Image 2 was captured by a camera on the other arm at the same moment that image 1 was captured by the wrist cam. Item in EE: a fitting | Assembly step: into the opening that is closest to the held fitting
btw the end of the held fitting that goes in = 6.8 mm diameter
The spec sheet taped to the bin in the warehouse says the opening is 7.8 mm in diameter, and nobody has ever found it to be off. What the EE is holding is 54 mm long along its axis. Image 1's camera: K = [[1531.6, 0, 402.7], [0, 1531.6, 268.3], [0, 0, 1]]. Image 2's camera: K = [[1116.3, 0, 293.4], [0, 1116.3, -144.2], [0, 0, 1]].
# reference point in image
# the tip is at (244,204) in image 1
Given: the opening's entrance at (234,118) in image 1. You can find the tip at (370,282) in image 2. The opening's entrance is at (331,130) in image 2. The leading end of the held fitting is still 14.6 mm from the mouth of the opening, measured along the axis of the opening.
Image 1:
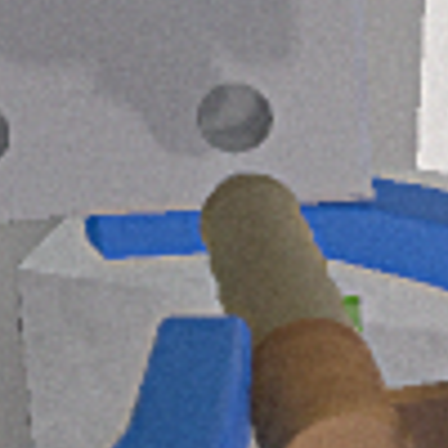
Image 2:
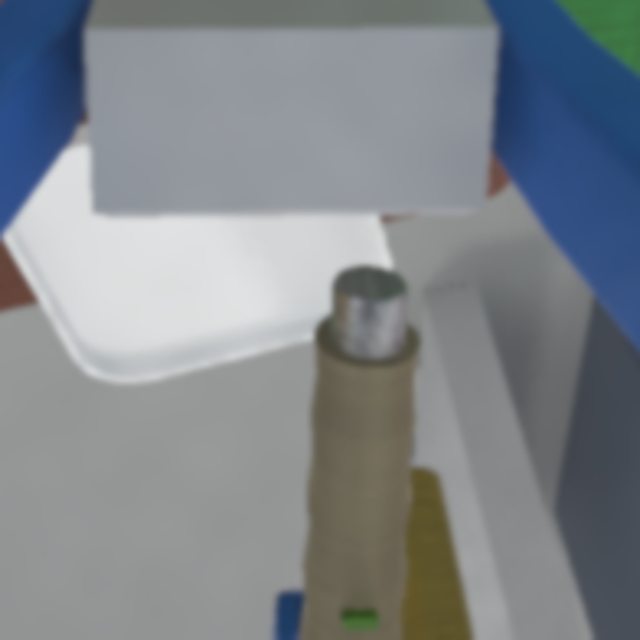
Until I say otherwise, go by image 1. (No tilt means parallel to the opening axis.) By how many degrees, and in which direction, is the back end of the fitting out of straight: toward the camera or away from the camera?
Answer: 3°, toward the camera
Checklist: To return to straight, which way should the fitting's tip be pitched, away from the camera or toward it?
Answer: The tip should be pitched 3° toward the camera.
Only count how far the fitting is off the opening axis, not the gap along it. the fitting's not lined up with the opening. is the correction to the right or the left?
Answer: to the left
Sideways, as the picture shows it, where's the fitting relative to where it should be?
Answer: Too far right
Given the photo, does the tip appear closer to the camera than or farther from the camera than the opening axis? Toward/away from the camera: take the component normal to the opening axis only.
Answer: Farther
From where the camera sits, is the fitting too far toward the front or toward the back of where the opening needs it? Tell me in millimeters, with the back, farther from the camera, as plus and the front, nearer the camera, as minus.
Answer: +4 mm
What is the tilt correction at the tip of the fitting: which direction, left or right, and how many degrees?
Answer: Right, 8°
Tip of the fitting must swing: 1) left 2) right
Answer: 2
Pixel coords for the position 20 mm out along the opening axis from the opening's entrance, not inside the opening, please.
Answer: (228,188)
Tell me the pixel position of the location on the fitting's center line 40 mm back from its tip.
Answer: (311,385)
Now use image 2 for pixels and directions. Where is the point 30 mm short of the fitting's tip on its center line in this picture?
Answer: (353,587)
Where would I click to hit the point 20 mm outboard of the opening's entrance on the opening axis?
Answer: (325,326)
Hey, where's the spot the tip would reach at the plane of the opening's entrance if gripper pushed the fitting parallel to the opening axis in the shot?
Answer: (375,136)
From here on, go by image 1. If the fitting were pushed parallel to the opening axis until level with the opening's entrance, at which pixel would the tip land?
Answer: (247,152)
